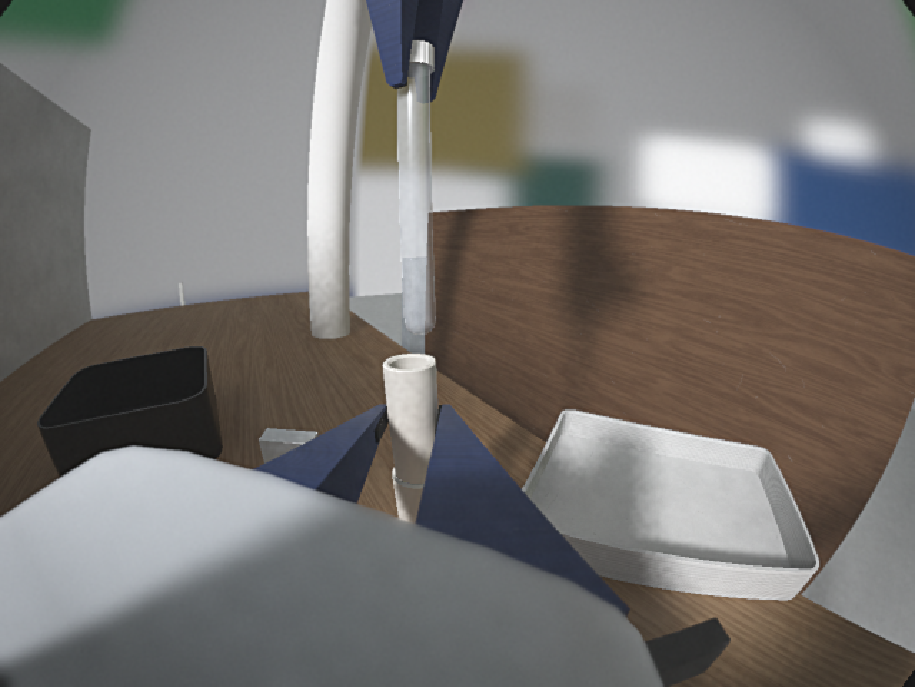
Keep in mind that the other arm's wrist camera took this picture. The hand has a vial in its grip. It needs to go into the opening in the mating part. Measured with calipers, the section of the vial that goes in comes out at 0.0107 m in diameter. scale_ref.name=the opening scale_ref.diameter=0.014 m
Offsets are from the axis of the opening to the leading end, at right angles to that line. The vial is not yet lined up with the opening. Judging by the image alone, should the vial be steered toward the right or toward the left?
Toward the left

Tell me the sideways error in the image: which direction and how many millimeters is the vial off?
Right, 4.6 mm
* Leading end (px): (420, 334)
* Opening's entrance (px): (409, 361)
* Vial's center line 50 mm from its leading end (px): (415, 187)
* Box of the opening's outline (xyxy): [389, 355, 429, 368]
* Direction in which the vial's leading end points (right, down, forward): [0.02, 0.96, 0.28]
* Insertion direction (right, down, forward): [0.02, 0.96, 0.28]
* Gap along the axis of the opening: 9.8 mm
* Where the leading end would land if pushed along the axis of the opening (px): (422, 361)
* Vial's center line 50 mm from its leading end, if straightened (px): (415, 187)
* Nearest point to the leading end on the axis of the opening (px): (407, 334)
